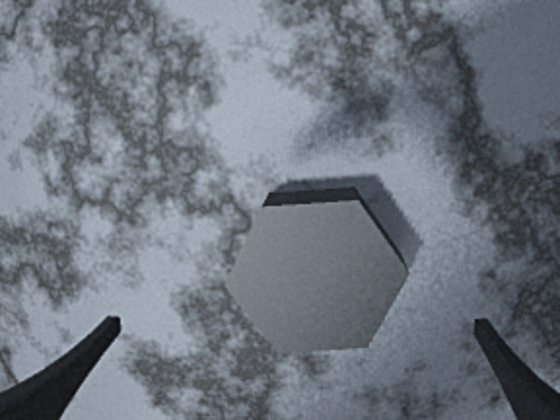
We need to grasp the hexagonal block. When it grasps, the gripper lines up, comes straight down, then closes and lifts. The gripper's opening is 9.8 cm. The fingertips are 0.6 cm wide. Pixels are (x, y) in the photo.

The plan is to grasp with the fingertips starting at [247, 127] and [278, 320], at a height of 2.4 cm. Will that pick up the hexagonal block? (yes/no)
no
